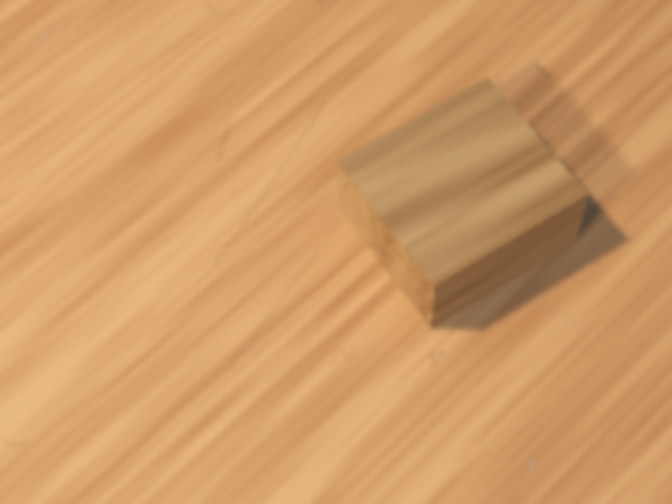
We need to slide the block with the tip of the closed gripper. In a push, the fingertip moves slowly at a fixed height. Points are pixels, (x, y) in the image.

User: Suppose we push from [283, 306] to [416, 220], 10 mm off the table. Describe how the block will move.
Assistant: It slides along with almost no turn.
